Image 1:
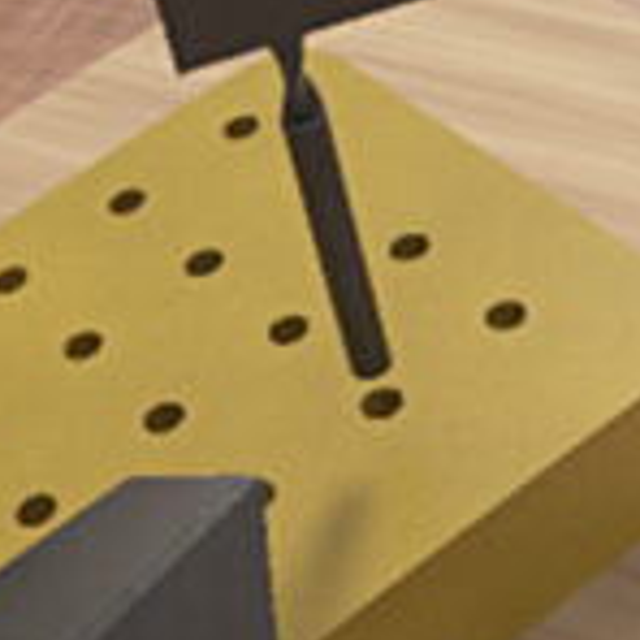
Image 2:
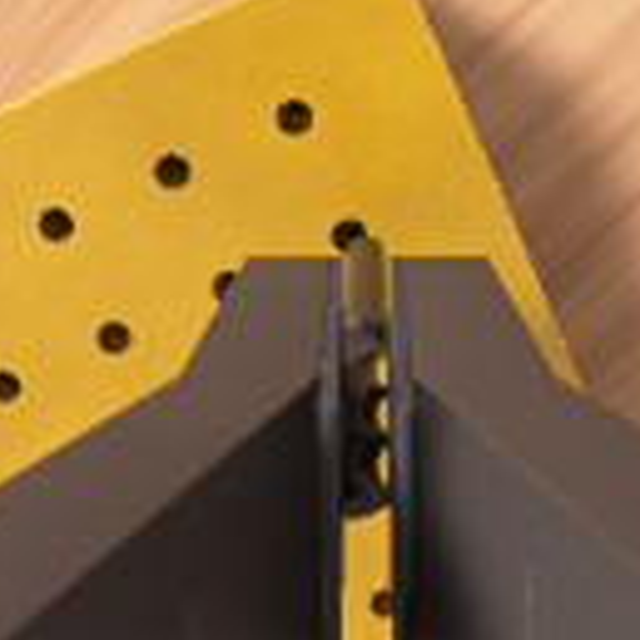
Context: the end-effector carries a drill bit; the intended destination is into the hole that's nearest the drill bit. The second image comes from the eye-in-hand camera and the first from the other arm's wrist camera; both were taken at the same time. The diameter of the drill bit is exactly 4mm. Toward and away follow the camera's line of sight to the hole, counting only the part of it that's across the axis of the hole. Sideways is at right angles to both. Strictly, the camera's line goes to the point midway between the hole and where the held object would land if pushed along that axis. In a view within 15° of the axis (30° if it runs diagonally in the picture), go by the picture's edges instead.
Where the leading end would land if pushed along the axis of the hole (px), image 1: (386, 418)
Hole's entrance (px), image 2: (349, 236)
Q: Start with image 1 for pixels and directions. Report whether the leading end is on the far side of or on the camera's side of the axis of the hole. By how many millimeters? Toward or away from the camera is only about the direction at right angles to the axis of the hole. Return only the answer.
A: Camera's side, 2 mm
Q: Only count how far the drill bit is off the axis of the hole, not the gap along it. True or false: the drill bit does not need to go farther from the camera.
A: False
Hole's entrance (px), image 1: (381, 403)
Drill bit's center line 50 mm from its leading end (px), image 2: (367, 418)
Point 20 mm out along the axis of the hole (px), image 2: (347, 285)
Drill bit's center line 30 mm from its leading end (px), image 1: (301, 109)
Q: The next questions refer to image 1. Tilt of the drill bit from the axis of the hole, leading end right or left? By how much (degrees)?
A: 0°
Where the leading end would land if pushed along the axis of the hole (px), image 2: (367, 237)
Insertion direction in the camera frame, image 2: [0.00, -0.37, 0.93]
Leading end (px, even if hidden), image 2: (367, 252)
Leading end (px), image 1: (372, 367)
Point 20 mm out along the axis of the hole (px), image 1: (337, 244)
